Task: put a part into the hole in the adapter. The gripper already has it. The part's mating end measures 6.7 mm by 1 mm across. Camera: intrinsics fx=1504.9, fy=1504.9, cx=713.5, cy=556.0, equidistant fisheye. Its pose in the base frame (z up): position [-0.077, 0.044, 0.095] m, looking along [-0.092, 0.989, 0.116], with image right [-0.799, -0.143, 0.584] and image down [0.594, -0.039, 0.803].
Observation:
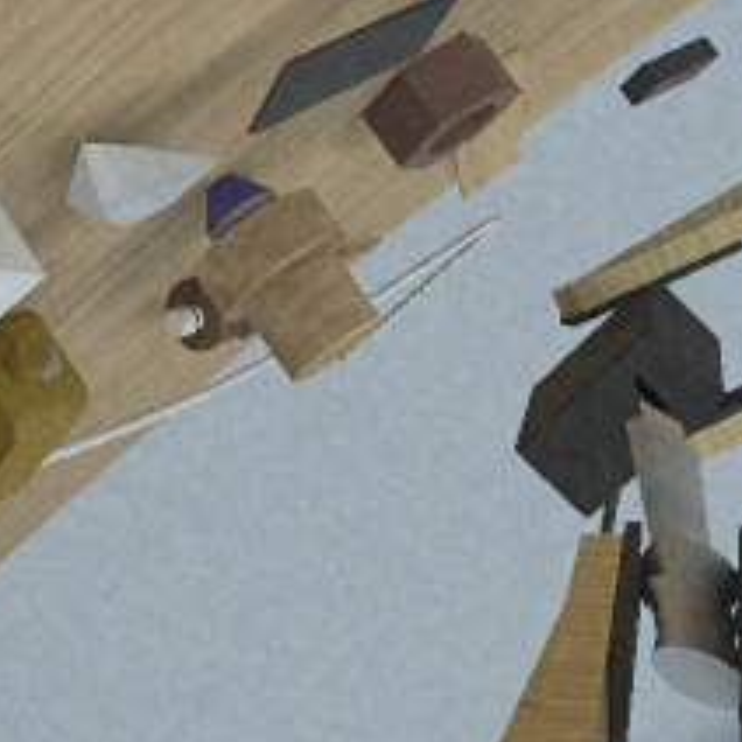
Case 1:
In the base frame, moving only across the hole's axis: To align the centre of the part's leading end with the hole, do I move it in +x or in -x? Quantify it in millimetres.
+x, 3.6 mm
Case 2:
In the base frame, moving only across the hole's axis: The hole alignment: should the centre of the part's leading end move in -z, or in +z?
+z
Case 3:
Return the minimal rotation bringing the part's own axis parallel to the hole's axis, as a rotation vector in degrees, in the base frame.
[5, 2, 1]
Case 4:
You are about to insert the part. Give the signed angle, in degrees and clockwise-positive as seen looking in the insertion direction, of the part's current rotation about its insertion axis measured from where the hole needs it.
-13°
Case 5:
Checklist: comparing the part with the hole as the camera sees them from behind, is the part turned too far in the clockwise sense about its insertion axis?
No
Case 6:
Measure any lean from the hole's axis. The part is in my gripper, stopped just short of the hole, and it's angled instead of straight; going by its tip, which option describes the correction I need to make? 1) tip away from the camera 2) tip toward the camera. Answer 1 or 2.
1
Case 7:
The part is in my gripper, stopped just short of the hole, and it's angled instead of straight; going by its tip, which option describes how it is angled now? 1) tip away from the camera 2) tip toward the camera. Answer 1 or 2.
2
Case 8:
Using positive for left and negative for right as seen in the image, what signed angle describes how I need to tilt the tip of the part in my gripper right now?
-5°
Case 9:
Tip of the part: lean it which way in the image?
Right
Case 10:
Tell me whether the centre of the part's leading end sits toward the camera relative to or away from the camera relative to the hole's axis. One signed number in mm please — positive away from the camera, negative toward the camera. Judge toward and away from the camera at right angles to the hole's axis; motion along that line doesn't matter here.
-4.4
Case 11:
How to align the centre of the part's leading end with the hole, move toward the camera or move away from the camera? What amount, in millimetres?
away, 4.4 mm
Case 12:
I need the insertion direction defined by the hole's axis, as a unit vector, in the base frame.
[-0.31, 0.92, -0.24]
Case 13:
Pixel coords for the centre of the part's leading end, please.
[659, 415]
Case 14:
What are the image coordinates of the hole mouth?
[649, 396]
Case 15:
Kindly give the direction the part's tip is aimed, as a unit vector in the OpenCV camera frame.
[-0.10, -0.47, 0.88]
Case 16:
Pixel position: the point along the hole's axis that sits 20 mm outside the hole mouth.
[646, 443]
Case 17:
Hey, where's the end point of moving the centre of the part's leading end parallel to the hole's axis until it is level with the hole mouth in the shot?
[661, 367]
